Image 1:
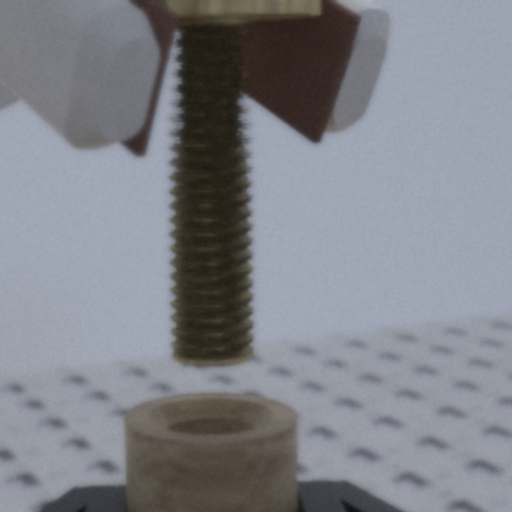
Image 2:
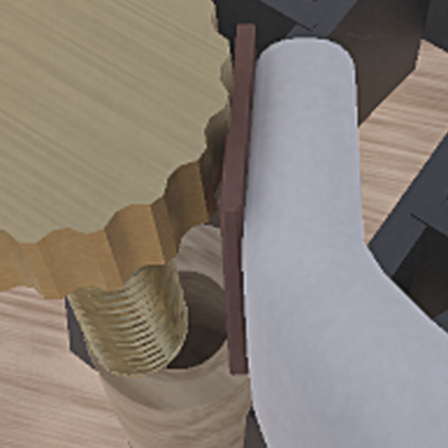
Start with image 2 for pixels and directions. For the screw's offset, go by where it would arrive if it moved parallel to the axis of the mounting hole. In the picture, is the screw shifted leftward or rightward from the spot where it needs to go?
It's shifted leftward.
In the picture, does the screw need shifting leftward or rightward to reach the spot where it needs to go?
It needs shifting rightward.
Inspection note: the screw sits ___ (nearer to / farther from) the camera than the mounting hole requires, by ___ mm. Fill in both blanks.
Nearer to, 1.9 mm
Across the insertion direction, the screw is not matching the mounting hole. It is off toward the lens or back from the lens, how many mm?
Toward the lens, 1.9 mm.
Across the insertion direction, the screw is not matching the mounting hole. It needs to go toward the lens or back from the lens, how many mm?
Back from the lens, 1.9 mm.
